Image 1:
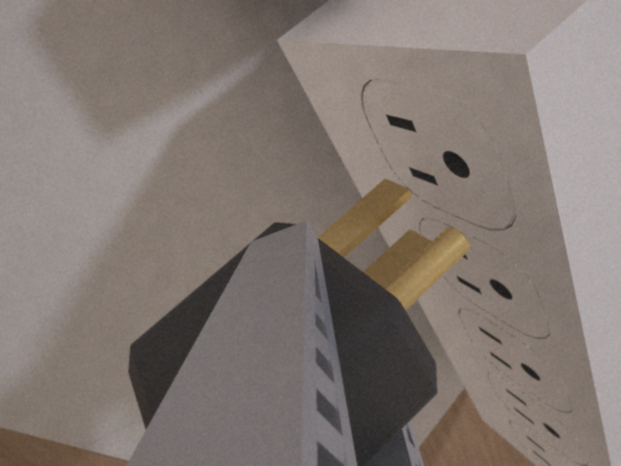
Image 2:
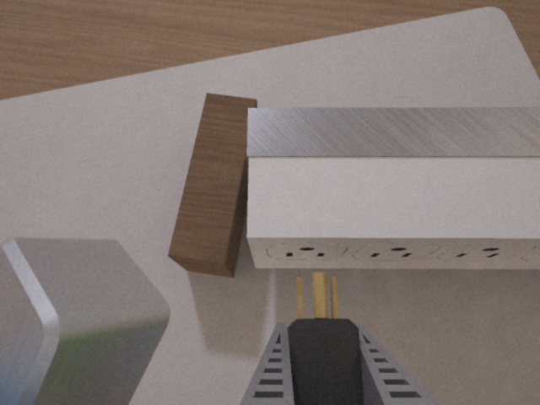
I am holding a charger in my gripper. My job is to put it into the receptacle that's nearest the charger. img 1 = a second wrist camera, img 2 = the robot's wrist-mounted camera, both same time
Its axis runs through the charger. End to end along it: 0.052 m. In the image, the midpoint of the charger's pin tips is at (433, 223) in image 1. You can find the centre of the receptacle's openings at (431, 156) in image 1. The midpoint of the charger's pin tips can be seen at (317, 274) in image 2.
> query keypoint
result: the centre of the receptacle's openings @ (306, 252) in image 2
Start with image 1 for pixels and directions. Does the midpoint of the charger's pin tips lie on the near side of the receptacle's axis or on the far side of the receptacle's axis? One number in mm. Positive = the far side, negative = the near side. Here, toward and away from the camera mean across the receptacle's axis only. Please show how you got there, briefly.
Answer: Image 1: tip at (433, 223), receptacle at (431, 156)
Image 2: tip at (317, 274), receptacle at (306, 252)
Let g be the gap along the axis, d the offset away from image 1's camera, and s the offset downward in image 1
s ≈ 8.5 mm
In image 1 it looks 6.8 mm out along the axis: 0.89 g + 0.45 d - 0.02 s = 6.8
In image 2 it looks 3.9 mm across the axis (right is positive): 0.62 d + 0.79 s = 3.9
Solving: g = 10.1 mm, d = -4.5 mm
Answer: -4.5

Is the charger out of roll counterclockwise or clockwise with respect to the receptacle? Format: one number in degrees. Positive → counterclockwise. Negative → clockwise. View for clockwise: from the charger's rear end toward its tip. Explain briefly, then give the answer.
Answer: Across its tip, its midline runs from (400, 206) to (471, 242)
Matched to the receptacle, that would run from (401, 207) to (471, 242)
So it's rolled about 1° clockwise
Answer: -1
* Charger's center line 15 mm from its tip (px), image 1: (366, 284)
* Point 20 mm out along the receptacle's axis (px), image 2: (307, 304)
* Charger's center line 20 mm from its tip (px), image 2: (319, 332)
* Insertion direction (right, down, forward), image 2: [0.01, -0.95, 0.32]
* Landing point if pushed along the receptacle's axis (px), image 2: (316, 247)
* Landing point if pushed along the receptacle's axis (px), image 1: (475, 184)
